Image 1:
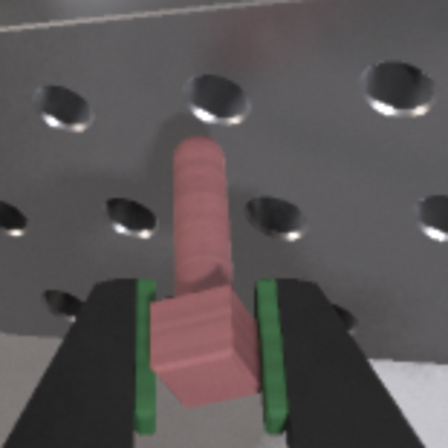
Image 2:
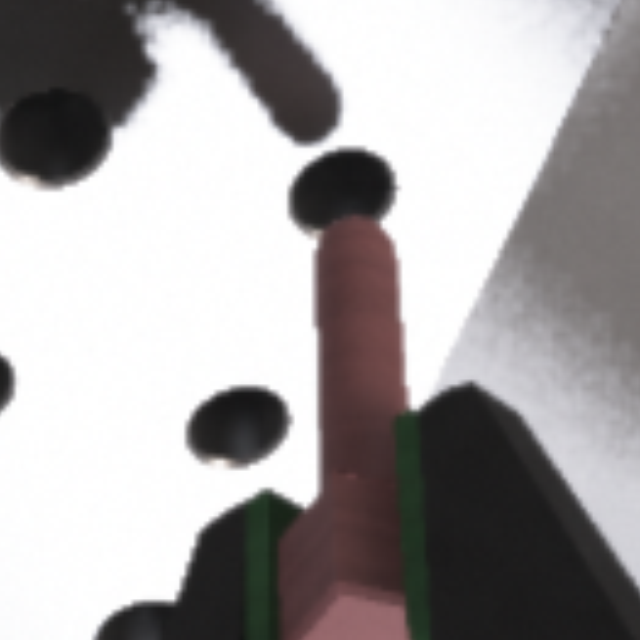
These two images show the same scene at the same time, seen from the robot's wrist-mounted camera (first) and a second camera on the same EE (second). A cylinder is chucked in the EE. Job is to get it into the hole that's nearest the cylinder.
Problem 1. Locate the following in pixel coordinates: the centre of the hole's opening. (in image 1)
(216, 99)
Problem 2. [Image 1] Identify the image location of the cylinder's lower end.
(198, 141)
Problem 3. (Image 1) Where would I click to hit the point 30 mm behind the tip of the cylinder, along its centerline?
(207, 377)
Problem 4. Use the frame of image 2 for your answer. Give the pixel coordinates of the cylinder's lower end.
(354, 226)
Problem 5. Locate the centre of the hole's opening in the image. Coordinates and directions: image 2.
(342, 195)
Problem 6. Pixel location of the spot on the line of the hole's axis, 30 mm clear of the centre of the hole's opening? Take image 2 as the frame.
(460, 488)
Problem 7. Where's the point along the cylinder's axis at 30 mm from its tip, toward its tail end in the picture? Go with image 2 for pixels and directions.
(373, 626)
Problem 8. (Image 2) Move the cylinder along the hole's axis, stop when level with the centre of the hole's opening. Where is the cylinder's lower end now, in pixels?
(335, 179)
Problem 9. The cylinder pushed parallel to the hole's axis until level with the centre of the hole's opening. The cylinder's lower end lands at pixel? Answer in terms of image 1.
(210, 106)
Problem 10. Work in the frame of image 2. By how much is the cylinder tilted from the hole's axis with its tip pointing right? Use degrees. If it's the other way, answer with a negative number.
15.2
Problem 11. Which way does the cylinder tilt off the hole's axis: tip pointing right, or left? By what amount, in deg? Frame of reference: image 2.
right, 15.2°
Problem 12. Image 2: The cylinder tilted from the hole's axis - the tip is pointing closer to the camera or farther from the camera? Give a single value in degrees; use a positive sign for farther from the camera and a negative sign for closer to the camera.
-9.0
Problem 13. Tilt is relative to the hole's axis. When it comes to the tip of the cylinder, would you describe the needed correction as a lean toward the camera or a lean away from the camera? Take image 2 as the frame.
Away
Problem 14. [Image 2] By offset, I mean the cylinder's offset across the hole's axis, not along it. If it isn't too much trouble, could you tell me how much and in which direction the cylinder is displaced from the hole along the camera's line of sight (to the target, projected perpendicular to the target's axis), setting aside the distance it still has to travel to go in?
1.7 mm toward the camera
